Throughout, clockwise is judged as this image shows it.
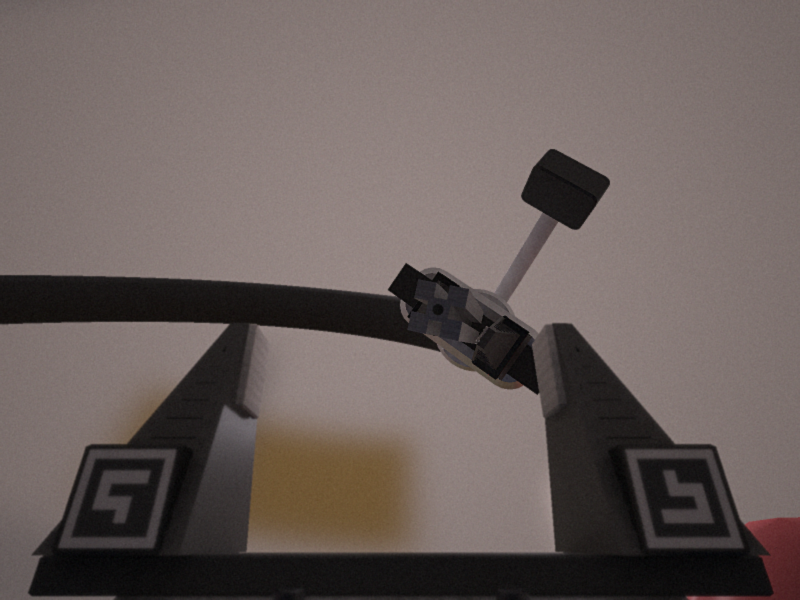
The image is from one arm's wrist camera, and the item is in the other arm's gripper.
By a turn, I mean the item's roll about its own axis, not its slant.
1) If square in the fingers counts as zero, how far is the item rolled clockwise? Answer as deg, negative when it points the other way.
-23

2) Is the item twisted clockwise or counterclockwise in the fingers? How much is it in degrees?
Counterclockwise, 23 deg
